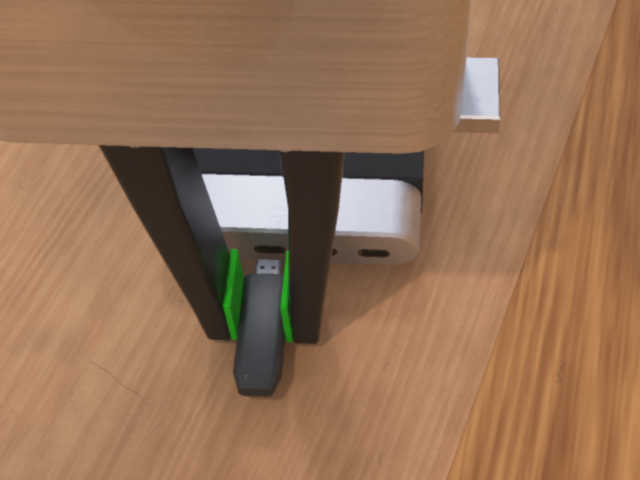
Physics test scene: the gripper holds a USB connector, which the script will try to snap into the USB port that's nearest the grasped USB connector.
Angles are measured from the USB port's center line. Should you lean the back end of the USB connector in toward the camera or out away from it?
away
